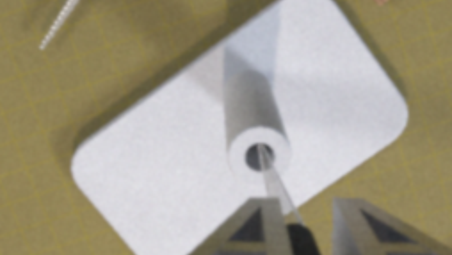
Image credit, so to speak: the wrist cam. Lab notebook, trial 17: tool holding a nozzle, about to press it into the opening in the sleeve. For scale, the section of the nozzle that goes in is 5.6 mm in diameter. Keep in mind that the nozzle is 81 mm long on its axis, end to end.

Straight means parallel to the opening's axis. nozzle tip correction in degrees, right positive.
2
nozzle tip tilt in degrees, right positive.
-2
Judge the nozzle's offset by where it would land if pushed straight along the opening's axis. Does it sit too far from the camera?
No.
